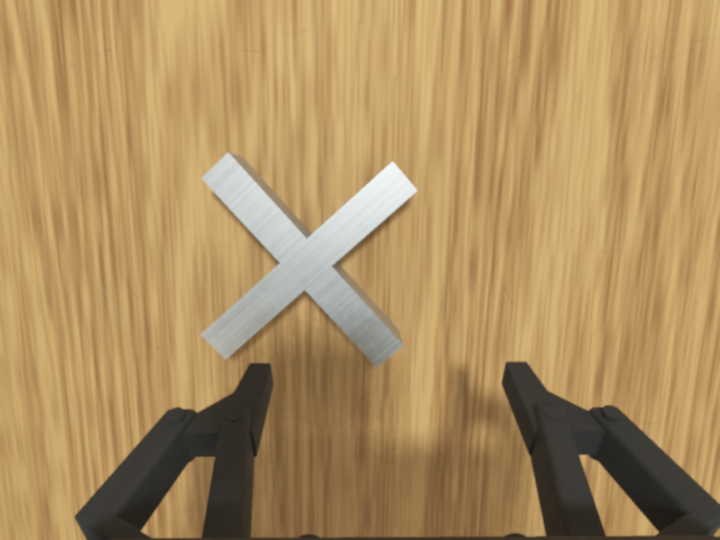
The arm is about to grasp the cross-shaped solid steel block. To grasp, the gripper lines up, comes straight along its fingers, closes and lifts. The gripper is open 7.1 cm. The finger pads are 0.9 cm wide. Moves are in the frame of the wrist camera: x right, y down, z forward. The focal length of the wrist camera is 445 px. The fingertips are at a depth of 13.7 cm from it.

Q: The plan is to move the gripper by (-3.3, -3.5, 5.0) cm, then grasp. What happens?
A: It's held firmly, and lifts cleanly.

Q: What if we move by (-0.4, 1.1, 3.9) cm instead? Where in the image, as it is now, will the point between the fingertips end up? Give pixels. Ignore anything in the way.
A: (372, 378)

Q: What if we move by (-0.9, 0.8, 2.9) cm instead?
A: (358, 375)

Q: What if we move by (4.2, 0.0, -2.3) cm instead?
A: (558, 395)

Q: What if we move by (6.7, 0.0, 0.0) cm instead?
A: (605, 373)

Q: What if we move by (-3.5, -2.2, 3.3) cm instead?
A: (290, 296)

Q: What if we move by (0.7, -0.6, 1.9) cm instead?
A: (403, 344)

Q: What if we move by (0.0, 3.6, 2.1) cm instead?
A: (384, 461)

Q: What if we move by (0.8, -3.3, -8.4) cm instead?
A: (496, 263)
